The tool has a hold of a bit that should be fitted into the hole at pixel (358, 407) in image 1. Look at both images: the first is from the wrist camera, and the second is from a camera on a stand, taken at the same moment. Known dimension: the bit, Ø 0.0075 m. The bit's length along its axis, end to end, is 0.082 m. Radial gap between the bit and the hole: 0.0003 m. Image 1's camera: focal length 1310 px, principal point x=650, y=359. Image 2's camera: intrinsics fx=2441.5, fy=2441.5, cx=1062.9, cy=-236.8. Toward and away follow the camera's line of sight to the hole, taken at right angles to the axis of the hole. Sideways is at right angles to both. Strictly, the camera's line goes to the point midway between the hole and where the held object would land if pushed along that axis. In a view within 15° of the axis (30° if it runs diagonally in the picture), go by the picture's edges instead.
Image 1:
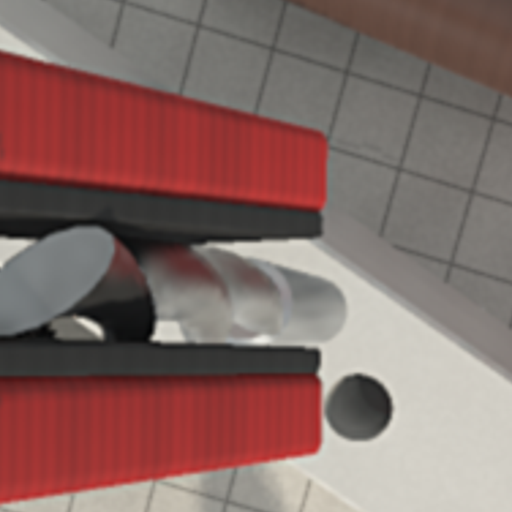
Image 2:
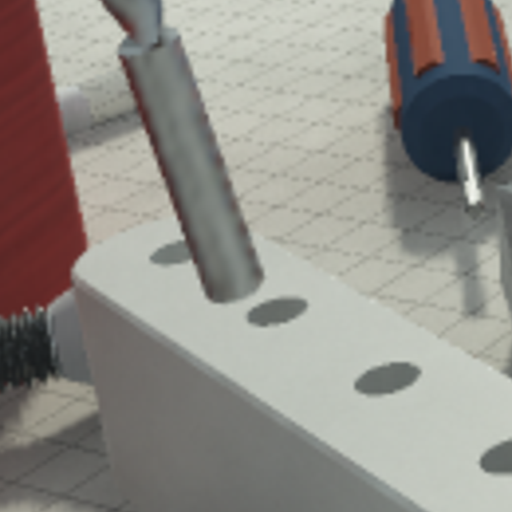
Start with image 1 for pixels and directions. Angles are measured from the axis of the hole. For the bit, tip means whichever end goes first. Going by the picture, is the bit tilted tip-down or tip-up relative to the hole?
tip-down
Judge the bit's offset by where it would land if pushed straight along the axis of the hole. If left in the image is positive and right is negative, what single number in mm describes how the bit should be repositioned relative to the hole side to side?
-2.6 mm
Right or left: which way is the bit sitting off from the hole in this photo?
left
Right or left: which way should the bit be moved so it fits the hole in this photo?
right
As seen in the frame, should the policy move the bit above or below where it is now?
Below
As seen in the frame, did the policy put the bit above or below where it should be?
Above
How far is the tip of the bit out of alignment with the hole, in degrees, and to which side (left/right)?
5 degrees, left
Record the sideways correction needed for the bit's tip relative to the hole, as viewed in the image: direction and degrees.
Right, 5°
